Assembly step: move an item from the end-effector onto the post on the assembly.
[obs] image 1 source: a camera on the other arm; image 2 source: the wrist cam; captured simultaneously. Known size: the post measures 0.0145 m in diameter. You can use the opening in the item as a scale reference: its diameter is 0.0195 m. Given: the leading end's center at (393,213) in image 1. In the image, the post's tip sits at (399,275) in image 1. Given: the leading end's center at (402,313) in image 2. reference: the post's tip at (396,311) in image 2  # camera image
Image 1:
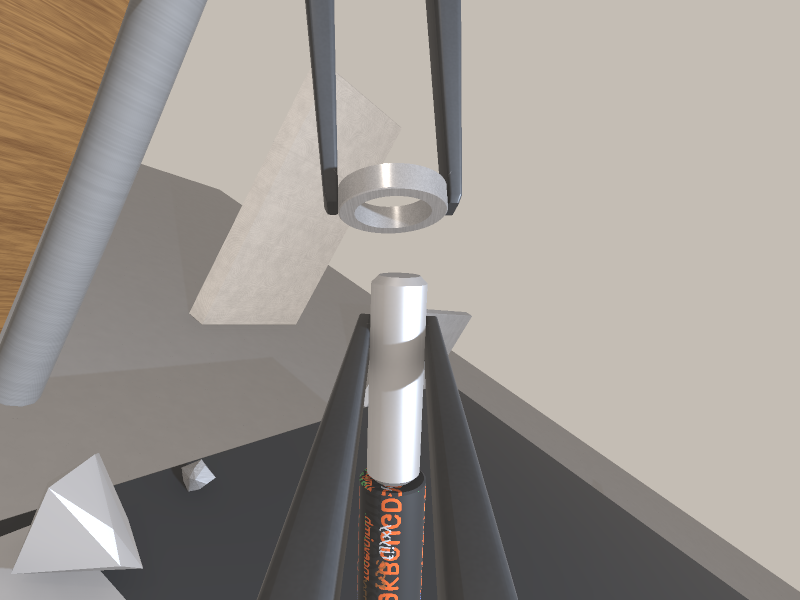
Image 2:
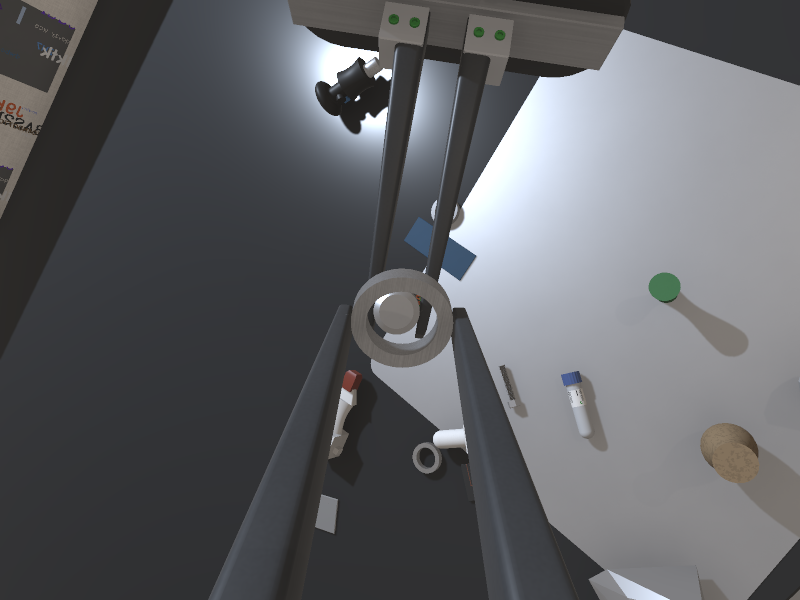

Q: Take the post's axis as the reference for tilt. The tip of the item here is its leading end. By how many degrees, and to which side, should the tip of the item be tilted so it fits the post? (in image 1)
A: 4° to the left

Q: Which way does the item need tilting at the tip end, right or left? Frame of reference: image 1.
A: Left

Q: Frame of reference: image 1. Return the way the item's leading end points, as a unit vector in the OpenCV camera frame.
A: [0.05, 0.97, -0.25]

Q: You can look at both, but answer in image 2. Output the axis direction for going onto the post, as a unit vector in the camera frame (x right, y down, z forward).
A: [0.04, -0.02, 1.00]

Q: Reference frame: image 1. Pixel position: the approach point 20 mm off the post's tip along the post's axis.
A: (402,195)

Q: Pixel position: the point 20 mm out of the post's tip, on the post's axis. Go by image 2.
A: (393,315)

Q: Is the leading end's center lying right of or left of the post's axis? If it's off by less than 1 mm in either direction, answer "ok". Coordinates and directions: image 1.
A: left

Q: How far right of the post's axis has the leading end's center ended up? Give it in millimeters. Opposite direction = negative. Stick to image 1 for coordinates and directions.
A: -2.1

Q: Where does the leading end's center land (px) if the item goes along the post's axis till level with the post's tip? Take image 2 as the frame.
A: (403,311)

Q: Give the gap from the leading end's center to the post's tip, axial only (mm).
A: 15.7 mm

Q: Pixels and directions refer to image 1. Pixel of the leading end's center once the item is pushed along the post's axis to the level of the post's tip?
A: (391,275)

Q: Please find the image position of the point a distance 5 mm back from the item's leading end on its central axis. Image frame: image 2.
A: (401,322)

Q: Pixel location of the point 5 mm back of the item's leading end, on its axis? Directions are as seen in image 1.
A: (392,195)

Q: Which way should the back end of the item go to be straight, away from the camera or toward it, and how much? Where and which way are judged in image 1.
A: Toward the camera, 24 degrees.

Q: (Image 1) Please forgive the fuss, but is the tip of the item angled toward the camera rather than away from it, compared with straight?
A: Yes

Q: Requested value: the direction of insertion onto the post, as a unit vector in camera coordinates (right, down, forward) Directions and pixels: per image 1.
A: [-0.03, 0.99, 0.17]

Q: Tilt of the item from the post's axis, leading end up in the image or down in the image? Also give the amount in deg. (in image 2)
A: up, 25°

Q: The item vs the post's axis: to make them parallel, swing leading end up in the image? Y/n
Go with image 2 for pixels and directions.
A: no

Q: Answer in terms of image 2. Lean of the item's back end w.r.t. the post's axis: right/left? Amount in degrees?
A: right, 1°

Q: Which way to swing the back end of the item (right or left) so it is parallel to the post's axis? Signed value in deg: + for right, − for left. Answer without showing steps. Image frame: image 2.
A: -1
